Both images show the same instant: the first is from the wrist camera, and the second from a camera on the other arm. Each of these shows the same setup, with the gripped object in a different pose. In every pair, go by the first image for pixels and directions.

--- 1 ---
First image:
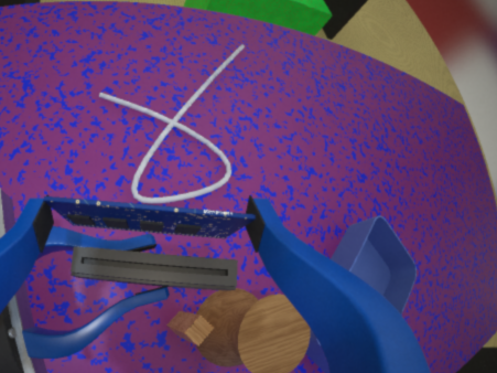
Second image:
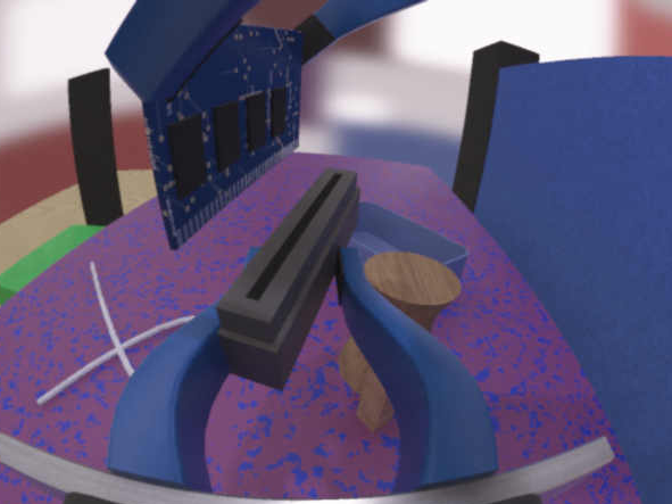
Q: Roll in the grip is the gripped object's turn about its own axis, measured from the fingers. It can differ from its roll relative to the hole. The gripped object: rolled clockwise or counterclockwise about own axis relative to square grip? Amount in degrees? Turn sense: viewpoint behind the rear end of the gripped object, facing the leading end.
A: Clockwise, 5°
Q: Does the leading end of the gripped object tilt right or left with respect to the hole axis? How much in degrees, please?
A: Left, 1°
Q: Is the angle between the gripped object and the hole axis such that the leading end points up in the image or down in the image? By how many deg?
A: Up, 2°
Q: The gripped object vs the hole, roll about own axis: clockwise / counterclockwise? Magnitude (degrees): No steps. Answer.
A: 0°
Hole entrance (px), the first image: (154, 267)

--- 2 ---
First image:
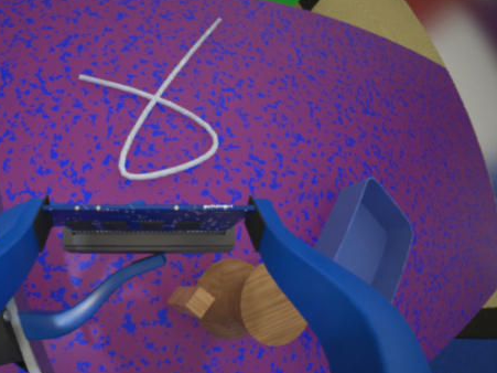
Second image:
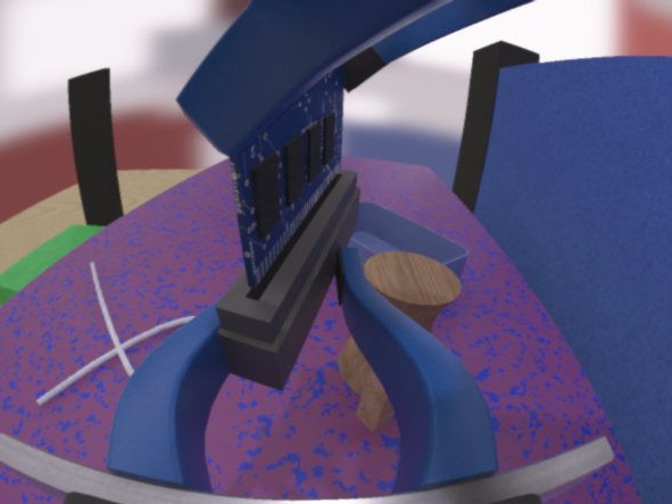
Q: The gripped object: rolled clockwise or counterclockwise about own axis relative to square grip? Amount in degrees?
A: 0°
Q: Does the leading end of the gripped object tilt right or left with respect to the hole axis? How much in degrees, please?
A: 0°
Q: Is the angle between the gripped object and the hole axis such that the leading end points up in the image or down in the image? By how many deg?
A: 0°
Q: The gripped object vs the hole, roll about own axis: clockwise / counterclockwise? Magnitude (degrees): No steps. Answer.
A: 0°
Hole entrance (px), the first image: (148, 231)
